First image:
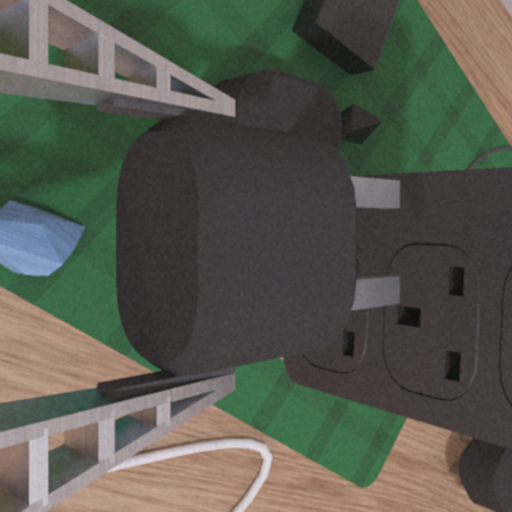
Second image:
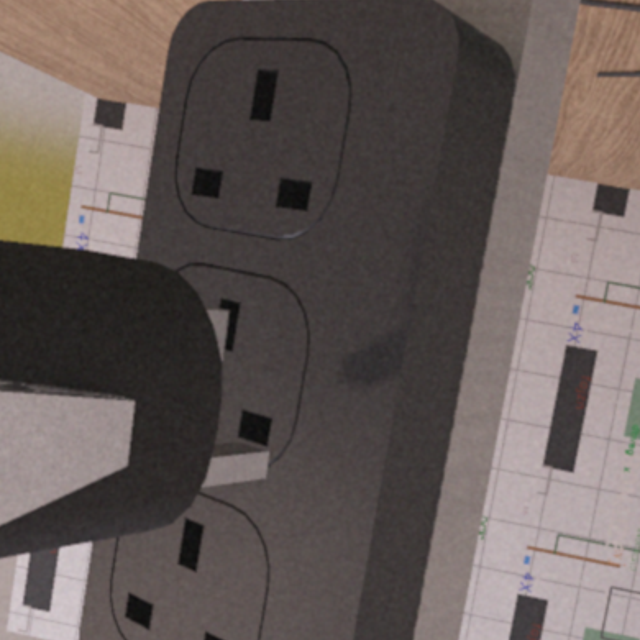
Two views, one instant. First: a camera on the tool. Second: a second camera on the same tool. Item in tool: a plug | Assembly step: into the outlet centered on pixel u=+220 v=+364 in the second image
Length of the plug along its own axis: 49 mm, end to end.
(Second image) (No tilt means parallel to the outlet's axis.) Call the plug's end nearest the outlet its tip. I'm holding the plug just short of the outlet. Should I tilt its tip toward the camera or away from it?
Away from the camera.
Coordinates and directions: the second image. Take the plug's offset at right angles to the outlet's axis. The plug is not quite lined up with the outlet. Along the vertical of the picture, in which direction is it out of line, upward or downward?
Downward
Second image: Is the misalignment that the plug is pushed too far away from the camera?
No
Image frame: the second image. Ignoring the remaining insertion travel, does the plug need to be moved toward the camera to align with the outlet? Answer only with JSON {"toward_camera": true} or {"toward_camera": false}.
{"toward_camera": false}
